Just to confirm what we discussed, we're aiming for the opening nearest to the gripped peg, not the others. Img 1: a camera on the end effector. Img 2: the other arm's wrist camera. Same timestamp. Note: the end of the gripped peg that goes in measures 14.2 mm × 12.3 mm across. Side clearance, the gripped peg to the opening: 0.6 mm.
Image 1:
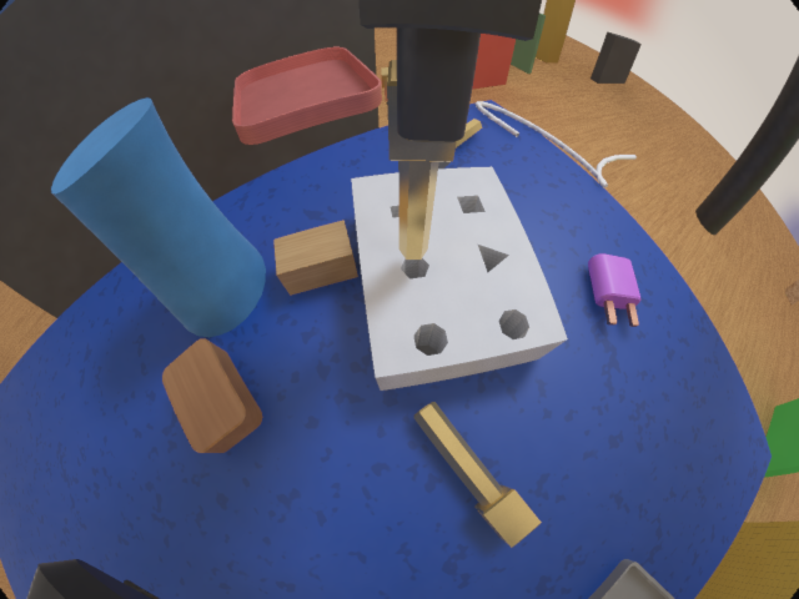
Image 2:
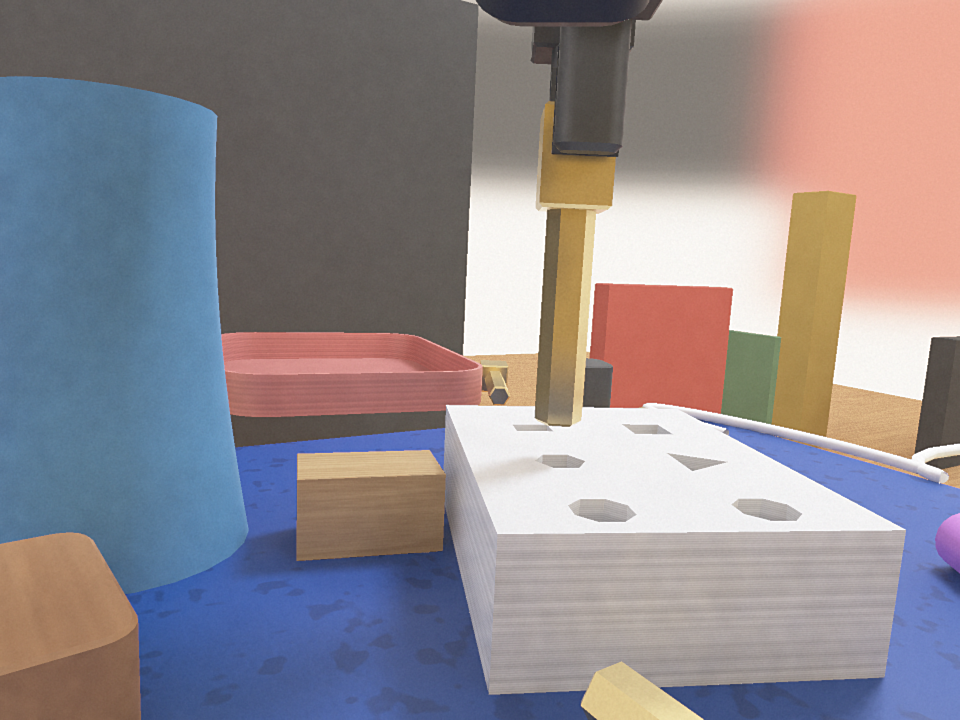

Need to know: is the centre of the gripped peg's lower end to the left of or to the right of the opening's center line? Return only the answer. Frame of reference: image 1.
left

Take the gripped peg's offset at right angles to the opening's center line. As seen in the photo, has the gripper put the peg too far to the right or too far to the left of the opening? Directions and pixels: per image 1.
It has put it too far to the left.

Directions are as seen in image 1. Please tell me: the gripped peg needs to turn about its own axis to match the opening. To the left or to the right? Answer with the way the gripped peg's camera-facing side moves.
right

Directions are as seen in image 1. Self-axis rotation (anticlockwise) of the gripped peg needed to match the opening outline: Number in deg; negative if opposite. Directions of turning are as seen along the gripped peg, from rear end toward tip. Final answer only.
9

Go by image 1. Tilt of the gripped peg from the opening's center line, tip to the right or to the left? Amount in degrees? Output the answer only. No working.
0°

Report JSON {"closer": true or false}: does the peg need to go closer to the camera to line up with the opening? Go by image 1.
{"closer": true}

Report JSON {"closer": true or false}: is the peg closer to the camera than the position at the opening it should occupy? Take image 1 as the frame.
{"closer": false}
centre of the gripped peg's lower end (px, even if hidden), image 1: [413, 250]
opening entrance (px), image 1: [415, 266]
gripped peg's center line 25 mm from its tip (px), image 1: [415, 217]
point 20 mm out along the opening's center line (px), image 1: [417, 244]
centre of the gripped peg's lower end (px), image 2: [557, 422]
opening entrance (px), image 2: [560, 460]
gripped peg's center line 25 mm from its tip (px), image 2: [563, 340]
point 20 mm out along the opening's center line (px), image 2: [564, 395]
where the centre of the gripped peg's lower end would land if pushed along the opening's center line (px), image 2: [555, 458]
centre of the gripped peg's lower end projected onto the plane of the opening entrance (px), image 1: [412, 262]
